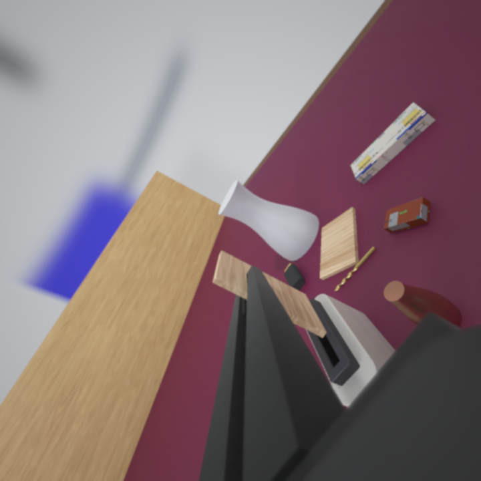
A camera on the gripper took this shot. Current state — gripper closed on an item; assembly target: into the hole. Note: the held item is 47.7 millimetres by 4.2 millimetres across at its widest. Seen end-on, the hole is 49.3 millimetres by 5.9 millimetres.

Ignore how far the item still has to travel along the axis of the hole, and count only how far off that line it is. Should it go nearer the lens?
Yes
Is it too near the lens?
No
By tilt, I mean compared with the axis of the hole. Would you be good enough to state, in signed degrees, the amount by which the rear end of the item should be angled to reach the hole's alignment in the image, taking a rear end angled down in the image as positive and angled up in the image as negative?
+2°
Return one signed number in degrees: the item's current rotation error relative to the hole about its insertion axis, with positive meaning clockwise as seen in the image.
-4
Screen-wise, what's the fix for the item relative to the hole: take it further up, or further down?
Take it further down on the screen.
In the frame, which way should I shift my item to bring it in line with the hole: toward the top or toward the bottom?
bottom
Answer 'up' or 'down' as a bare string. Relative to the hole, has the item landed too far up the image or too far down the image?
up
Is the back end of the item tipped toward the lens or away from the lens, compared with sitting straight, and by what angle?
Away from the lens, 7°
